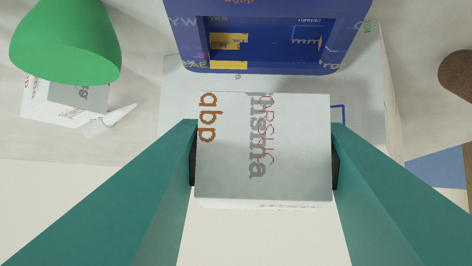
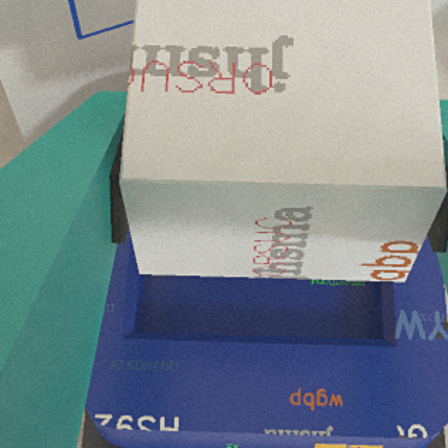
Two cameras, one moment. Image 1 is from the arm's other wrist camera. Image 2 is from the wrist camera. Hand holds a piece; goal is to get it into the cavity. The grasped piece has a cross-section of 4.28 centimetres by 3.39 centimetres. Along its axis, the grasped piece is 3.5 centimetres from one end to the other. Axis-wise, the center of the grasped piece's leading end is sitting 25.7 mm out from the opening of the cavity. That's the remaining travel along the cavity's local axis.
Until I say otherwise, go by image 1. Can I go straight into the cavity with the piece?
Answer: Yes. It's lined up and straight, so slide it straight in.
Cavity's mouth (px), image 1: [266, 45]
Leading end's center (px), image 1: [262, 108]
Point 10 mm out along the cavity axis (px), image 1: [266, 69]
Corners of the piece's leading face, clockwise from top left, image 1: [199, 90], [329, 93], [313, 122], [207, 120]
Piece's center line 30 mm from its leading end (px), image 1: [261, 189]
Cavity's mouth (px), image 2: [260, 237]
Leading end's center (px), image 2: [272, 184]
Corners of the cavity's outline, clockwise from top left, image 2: [147, 148], [376, 154], [385, 336], [133, 328]
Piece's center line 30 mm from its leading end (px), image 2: [280, 94]
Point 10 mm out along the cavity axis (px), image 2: [261, 216]
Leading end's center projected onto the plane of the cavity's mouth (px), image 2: [266, 241]
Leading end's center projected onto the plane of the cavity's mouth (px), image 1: [263, 44]
